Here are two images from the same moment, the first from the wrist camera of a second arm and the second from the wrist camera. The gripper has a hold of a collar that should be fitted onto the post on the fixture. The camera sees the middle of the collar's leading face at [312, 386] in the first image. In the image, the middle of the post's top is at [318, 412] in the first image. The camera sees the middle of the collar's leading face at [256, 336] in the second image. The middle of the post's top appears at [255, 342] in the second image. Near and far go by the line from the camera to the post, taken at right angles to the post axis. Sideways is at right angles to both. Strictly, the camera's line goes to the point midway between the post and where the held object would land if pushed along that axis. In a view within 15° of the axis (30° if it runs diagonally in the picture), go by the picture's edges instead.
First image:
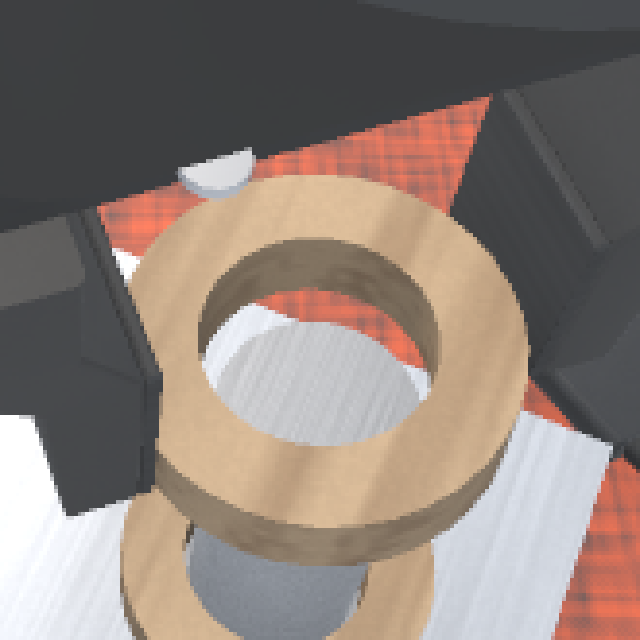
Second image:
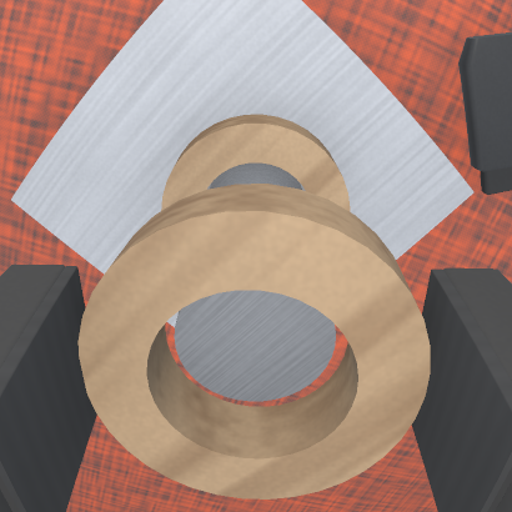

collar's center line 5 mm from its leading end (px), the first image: [315, 362]
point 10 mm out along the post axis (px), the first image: [330, 368]
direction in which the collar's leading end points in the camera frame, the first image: [0.13, 0.56, 0.82]
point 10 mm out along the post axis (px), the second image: [254, 394]
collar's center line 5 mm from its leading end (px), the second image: [254, 359]
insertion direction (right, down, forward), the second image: [0.00, -0.50, 0.86]
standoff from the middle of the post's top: 1.7 mm
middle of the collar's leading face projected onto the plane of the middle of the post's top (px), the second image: [256, 328]
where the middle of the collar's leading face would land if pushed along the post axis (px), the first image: [310, 393]

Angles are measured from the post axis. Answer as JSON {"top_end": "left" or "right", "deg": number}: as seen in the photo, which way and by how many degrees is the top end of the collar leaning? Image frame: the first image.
{"top_end": "left", "deg": 5}

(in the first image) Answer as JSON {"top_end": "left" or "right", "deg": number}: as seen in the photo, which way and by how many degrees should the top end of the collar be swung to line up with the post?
{"top_end": "right", "deg": 5}

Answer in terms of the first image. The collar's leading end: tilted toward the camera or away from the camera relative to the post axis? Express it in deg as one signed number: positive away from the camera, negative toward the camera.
-1

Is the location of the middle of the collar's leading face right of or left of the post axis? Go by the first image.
left

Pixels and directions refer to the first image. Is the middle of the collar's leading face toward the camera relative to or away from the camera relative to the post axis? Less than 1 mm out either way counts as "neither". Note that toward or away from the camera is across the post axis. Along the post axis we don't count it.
away
